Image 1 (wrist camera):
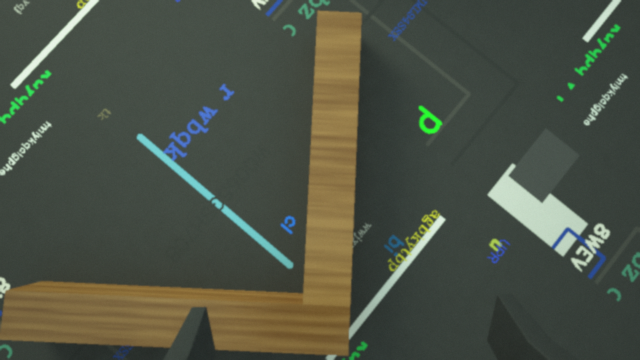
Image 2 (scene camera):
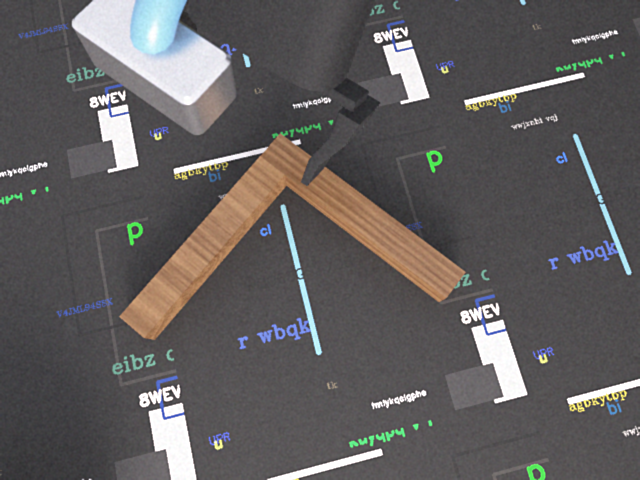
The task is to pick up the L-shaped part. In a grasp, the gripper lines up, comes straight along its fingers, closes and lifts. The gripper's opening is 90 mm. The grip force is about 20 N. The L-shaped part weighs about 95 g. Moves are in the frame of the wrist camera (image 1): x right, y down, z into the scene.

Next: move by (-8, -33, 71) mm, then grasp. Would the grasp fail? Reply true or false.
false
